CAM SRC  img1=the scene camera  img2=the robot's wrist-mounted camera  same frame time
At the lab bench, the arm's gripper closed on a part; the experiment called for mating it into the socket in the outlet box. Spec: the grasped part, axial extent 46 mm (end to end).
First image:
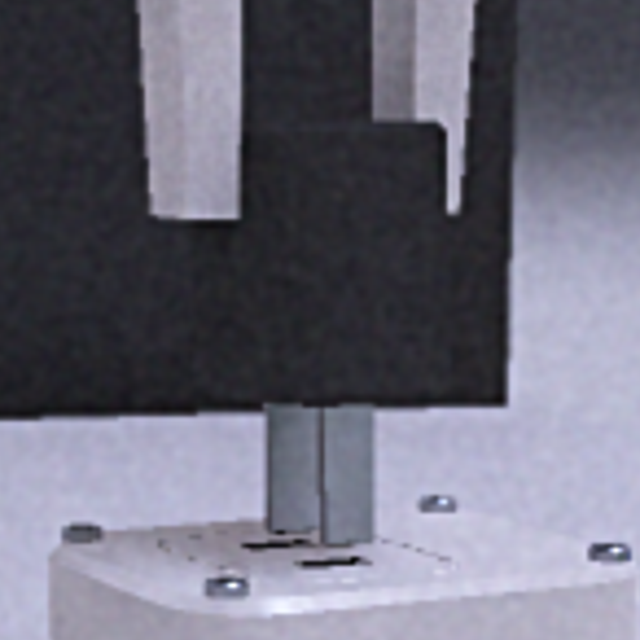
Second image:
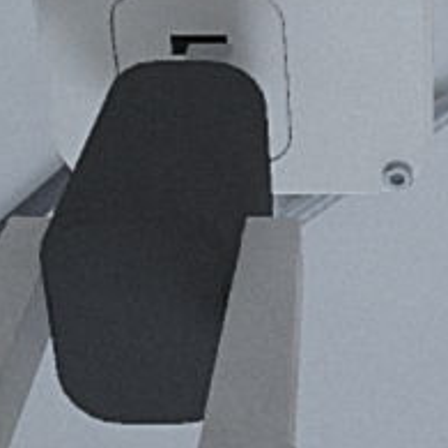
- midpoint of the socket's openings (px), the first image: (304, 553)
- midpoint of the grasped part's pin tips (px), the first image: (319, 538)
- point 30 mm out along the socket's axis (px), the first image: (307, 286)
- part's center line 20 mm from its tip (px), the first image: (317, 361)
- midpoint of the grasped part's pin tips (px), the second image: (214, 84)
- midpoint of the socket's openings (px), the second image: (202, 80)
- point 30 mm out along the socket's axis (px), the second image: (157, 228)
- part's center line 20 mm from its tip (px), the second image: (187, 172)
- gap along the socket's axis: 1.5 mm
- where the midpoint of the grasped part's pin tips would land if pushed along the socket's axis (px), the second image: (216, 77)
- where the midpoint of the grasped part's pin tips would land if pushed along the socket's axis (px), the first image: (319, 551)

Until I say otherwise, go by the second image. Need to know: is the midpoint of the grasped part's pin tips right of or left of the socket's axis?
right

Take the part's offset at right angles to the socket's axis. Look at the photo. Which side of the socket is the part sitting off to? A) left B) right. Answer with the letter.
B

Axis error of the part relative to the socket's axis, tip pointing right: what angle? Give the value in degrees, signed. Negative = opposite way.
1

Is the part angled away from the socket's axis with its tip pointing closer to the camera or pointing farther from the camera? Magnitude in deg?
3° farther

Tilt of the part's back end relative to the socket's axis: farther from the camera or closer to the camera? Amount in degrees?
3° closer

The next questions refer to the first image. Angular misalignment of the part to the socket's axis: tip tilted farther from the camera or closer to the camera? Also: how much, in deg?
3° closer

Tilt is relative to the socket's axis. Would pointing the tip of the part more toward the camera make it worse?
Yes

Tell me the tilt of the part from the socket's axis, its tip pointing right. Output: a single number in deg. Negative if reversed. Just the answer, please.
1

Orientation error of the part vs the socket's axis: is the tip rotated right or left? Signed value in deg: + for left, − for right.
-1
